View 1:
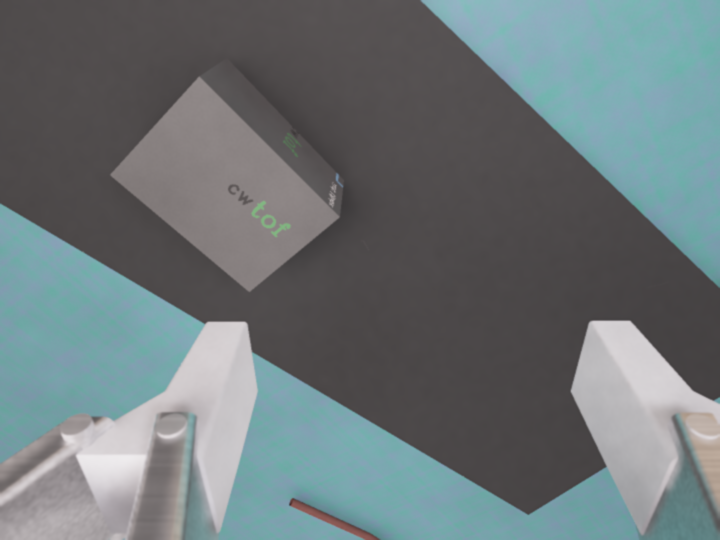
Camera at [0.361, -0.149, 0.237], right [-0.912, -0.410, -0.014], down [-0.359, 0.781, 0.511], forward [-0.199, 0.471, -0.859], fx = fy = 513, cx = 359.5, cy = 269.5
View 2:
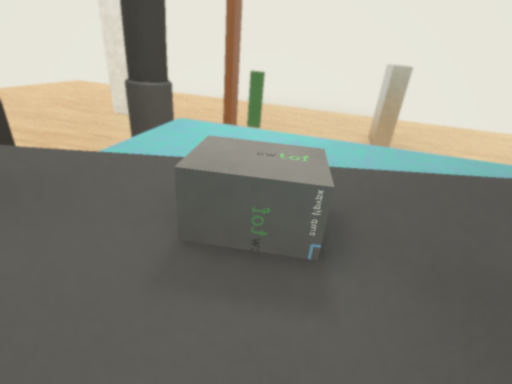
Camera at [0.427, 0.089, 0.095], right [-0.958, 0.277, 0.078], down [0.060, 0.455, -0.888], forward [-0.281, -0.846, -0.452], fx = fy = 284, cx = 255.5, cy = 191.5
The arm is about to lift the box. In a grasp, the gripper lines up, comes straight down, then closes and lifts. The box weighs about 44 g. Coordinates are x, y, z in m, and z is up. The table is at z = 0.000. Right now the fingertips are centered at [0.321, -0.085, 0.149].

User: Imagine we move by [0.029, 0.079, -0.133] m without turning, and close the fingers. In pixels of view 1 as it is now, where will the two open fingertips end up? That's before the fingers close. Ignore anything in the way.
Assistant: [199, 275] and [341, 275]

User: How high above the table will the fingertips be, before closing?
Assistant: 0.017 m

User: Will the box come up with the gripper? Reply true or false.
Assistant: false

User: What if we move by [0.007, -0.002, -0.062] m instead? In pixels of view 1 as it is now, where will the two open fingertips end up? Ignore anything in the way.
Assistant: [271, 221] and [497, 220]

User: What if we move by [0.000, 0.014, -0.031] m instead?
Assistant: [258, 322] and [510, 321]
